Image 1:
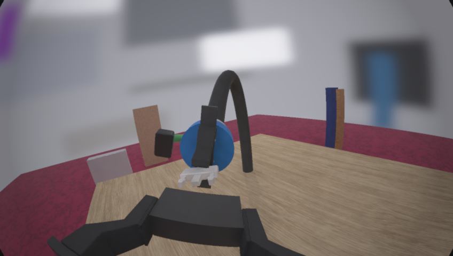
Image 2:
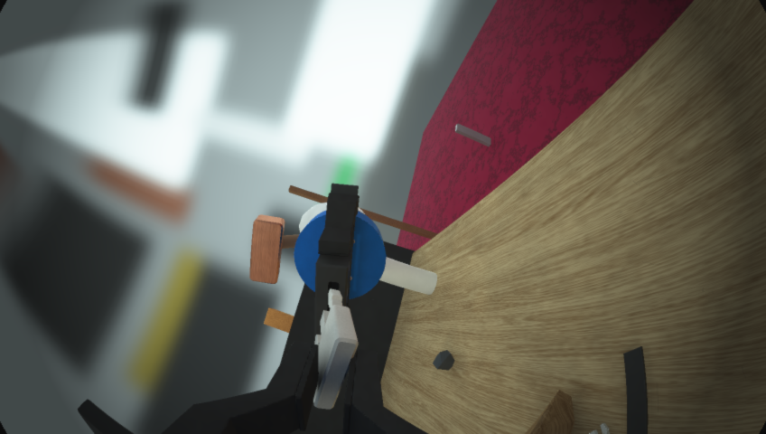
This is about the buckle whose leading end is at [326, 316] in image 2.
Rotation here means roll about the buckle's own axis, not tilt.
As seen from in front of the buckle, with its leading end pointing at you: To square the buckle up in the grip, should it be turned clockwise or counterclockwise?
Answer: Clockwise

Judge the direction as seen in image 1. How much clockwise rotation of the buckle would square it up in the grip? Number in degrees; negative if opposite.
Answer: 13
